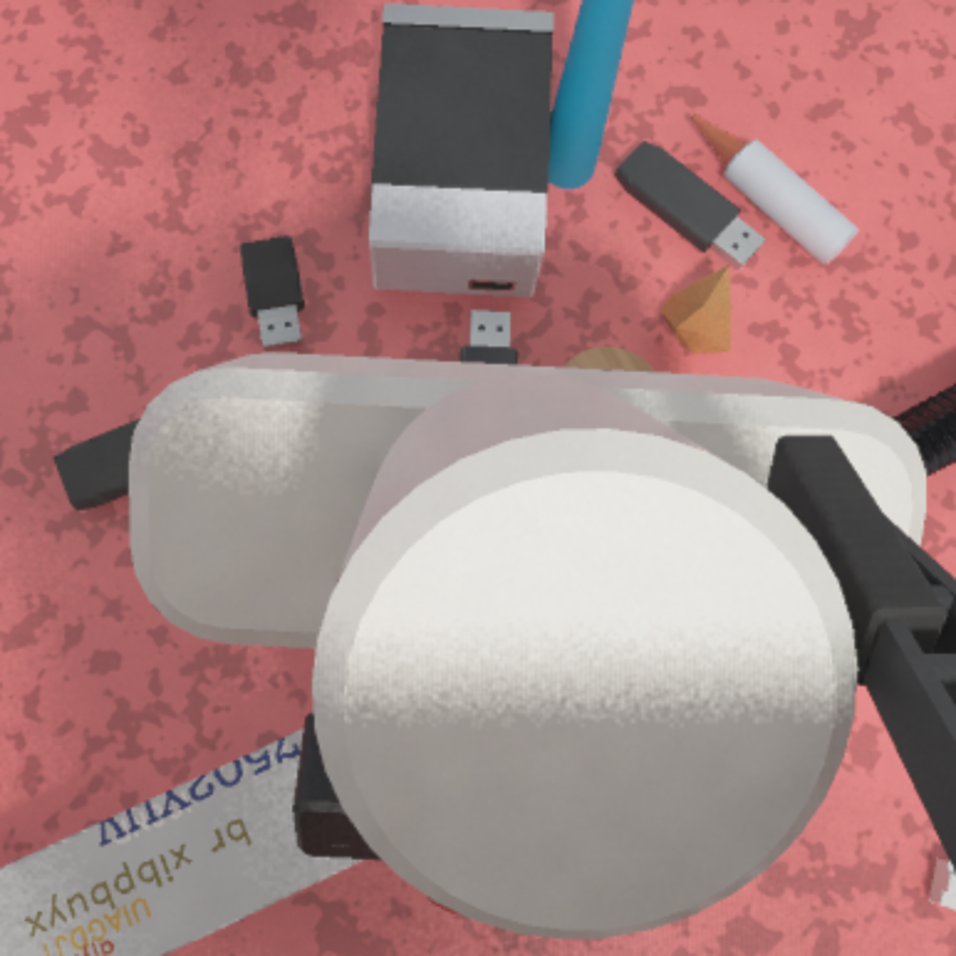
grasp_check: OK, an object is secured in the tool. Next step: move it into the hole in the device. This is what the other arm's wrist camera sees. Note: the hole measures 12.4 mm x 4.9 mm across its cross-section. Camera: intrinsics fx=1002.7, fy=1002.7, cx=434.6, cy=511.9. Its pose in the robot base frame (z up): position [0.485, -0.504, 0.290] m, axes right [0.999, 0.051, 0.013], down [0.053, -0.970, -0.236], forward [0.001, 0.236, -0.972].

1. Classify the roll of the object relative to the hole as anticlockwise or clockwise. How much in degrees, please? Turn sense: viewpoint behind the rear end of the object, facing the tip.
Unclear from this view: somewhere between 11° clockwise and 19° anticlockwise. I'd look again from closer, or from another side.
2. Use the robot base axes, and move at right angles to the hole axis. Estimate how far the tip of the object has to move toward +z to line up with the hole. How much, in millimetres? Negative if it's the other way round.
0.1
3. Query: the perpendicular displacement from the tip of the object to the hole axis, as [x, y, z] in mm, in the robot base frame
[-0.1, 0.0, 0.1]
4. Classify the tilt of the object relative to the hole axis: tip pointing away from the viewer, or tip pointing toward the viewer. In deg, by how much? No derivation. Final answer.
0°
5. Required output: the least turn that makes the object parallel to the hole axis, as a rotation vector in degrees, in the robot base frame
[0, 0, 0]
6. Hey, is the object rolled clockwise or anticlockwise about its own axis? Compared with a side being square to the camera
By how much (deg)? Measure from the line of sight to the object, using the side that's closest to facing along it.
Unclear from this view: somewhere between 18° clockwise and 12° anticlockwise. A closer look or another angle would help.
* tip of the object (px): (490, 314)
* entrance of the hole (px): (491, 285)
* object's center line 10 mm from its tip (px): (489, 344)
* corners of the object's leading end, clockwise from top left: (471, 309), (511, 311), (509, 318), (470, 316)
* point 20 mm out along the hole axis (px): (489, 346)
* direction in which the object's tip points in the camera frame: [0.06, -0.97, 0.24]
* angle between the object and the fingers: 64°
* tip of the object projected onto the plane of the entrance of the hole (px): (492, 285)
